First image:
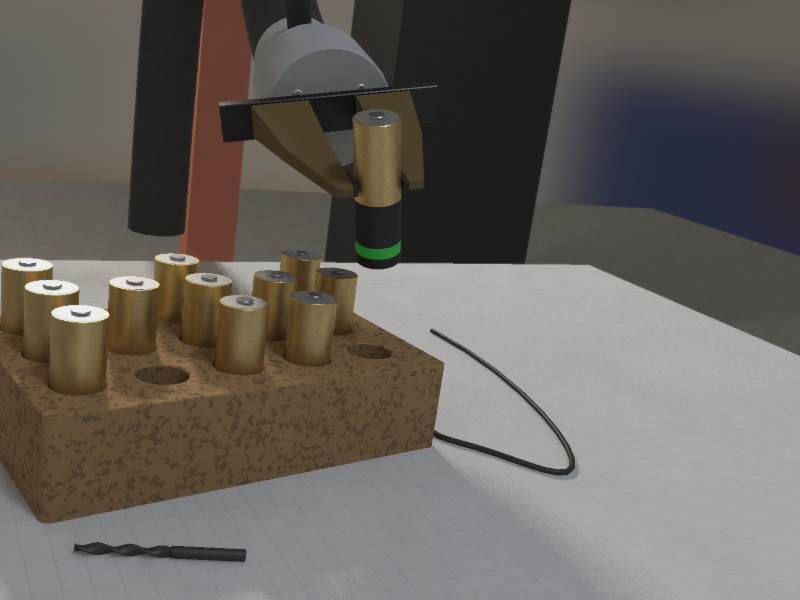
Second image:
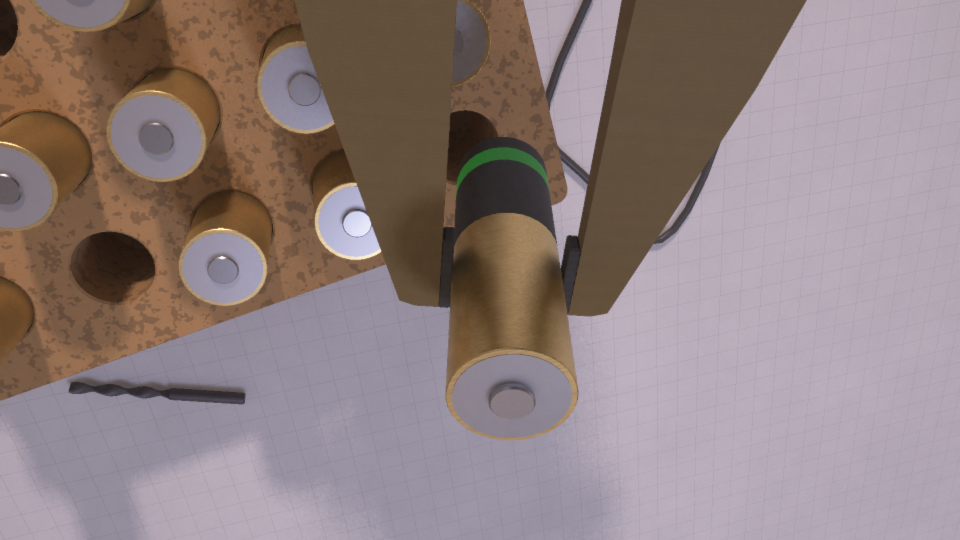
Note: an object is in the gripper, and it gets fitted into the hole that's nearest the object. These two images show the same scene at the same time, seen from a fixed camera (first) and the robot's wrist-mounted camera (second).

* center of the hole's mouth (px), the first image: (369, 350)
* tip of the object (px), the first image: (378, 259)
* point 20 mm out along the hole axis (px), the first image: (374, 310)
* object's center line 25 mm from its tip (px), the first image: (377, 211)
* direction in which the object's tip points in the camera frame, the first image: [0.00, 0.85, 0.53]
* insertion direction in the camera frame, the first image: [-0.13, 0.95, 0.27]
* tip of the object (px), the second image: (501, 176)
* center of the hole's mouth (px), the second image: (464, 147)
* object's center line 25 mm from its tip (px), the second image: (504, 236)
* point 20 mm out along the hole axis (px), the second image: (478, 167)
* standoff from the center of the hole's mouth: 44 mm
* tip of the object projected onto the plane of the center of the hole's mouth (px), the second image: (464, 131)
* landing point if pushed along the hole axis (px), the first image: (366, 347)
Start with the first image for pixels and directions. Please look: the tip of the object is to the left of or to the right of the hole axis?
left
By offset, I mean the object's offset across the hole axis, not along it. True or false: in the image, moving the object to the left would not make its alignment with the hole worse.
False
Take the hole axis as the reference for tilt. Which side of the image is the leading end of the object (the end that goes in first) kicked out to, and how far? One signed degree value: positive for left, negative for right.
-7.0°
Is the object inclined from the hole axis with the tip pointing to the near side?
no
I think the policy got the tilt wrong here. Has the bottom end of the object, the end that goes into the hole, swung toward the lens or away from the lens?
away
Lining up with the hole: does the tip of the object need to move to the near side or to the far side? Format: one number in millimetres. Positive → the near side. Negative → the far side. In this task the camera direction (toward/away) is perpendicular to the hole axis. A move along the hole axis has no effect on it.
4
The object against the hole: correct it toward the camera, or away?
toward the camera
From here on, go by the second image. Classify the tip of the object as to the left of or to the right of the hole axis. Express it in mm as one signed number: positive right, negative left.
0
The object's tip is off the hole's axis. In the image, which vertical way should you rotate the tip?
Down
